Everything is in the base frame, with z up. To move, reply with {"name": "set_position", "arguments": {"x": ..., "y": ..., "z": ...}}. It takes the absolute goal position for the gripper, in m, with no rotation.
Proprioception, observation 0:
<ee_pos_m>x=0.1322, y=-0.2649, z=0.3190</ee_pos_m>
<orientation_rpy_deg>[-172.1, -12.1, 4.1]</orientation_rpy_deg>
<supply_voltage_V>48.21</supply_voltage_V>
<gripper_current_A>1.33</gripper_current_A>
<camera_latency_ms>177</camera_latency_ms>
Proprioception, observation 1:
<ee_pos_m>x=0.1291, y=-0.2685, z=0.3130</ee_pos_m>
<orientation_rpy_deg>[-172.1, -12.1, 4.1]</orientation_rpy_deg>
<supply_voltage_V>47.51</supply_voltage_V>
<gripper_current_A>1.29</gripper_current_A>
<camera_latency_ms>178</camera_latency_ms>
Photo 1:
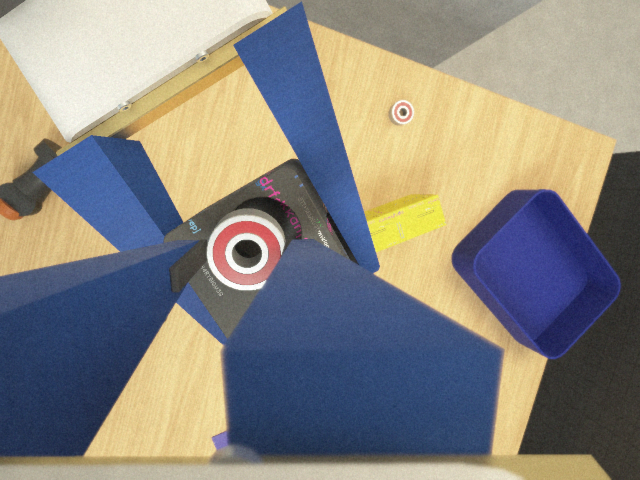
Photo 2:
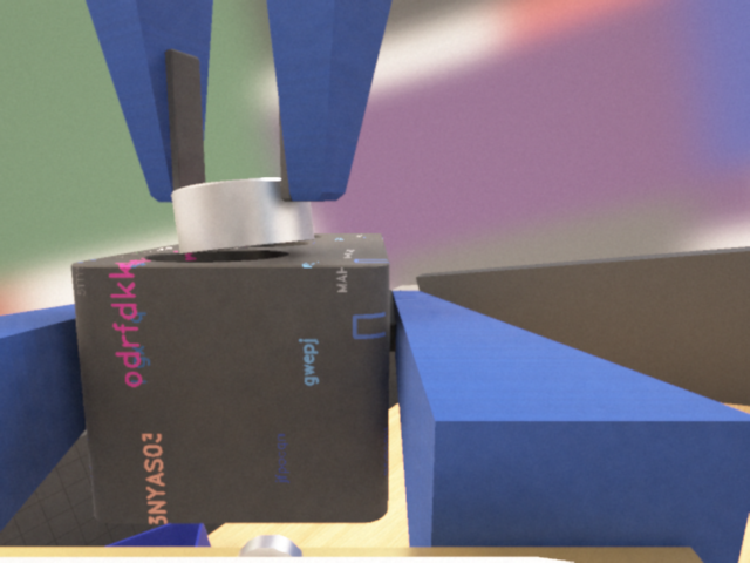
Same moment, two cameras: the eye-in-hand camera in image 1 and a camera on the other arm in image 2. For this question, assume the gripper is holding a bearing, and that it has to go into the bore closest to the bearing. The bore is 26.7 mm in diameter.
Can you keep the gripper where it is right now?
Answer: {"name": "set_position", "arguments": {"x": 0.1291, "y": -0.2685, "z": 0.3130}}
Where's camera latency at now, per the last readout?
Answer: 178 ms
